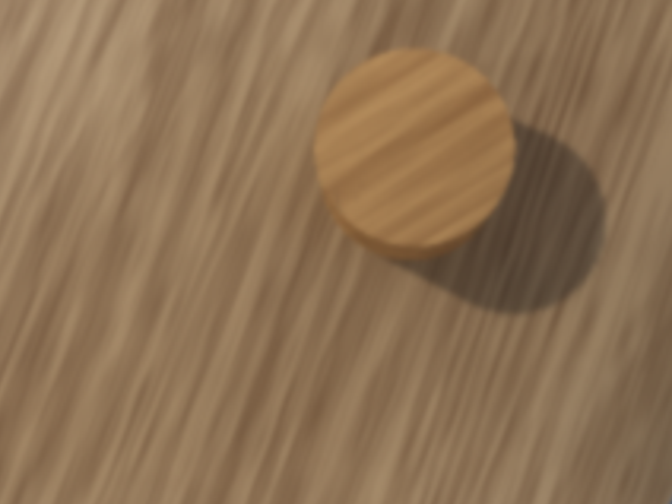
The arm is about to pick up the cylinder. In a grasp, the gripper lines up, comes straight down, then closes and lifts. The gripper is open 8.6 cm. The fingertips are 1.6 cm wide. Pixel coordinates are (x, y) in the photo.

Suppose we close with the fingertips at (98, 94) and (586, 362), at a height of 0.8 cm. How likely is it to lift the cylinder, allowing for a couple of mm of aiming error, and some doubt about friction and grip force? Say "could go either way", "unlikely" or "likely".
could go either way
